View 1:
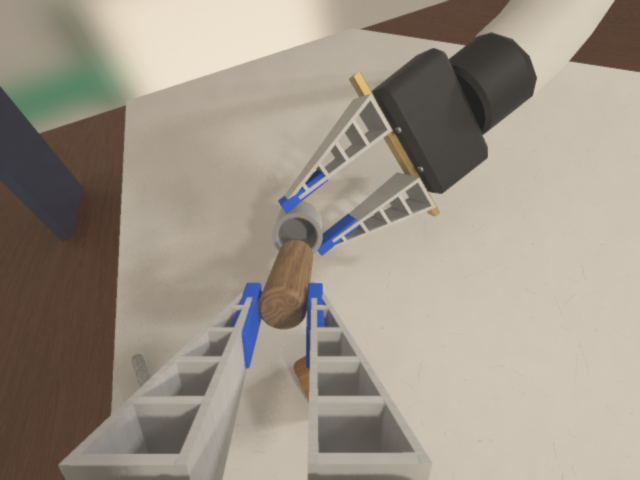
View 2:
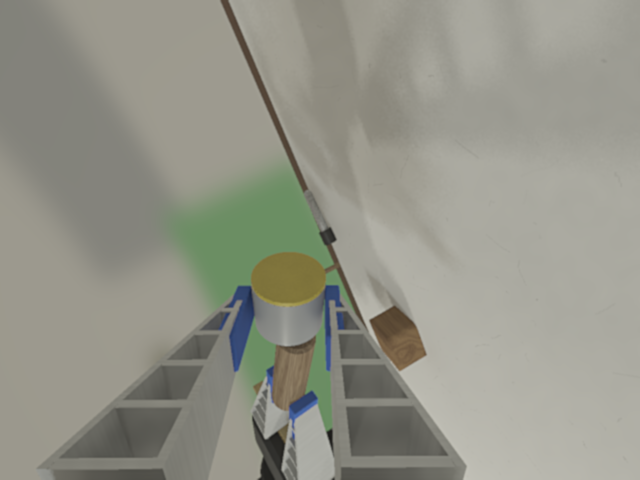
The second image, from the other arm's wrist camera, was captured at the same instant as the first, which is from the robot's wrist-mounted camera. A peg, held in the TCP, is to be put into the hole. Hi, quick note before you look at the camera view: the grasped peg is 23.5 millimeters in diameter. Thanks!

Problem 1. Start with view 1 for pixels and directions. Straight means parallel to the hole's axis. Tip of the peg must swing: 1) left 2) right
1

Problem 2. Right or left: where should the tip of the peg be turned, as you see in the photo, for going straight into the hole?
left

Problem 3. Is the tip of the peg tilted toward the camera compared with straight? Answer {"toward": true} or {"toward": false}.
{"toward": false}

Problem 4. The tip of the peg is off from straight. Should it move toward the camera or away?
toward

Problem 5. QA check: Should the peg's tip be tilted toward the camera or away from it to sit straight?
The tip should be tilted 4° toward the camera.

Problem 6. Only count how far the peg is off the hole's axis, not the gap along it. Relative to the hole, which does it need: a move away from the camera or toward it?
toward

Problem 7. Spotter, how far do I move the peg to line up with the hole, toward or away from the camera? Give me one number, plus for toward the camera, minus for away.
+5.1 mm
